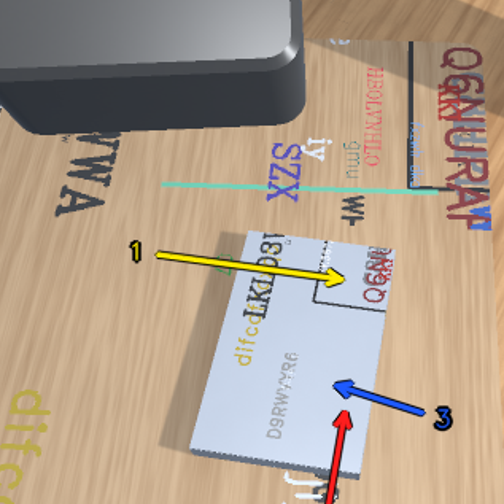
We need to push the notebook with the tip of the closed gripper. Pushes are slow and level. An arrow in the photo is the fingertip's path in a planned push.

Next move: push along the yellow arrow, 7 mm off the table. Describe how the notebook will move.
It slides, and turns clockwise by about 35° (seen from above).
